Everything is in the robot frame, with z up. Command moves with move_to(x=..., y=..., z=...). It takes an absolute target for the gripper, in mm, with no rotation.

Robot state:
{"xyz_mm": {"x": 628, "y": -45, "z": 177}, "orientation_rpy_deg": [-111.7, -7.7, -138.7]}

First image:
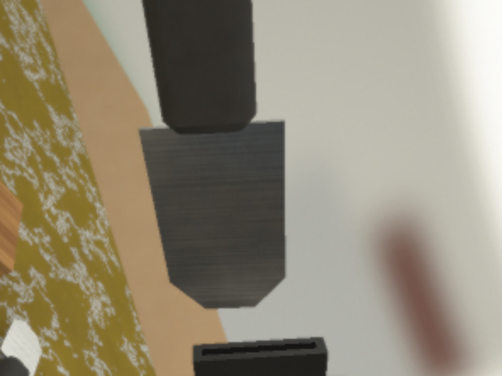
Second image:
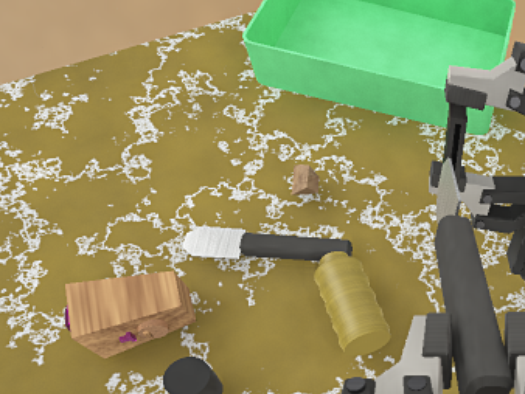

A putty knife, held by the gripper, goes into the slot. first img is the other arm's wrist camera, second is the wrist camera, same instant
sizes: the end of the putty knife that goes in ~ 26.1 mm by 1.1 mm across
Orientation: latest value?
[-111.7, -7.7, -138.7]
